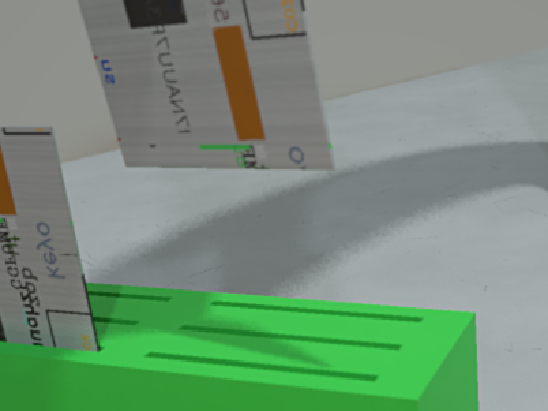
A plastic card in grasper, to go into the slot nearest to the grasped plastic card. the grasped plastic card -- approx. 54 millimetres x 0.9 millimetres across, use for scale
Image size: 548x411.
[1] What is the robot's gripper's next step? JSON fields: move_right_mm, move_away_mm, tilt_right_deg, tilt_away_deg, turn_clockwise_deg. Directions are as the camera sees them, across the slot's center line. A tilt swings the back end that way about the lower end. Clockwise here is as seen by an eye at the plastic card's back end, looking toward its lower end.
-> {"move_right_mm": 1.1, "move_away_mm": 1.9, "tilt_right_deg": 5, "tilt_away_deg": 0, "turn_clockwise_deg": -12}
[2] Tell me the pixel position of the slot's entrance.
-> [256, 365]
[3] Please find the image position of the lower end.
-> [222, 168]
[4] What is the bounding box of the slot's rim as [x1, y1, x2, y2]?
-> [143, 351, 379, 381]
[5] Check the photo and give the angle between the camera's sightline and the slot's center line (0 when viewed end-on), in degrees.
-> 64 degrees
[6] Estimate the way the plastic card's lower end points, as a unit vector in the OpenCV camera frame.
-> [0.17, 0.89, 0.42]
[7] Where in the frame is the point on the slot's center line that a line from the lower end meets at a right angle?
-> [228, 165]
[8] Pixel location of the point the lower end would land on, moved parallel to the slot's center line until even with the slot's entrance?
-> [251, 370]
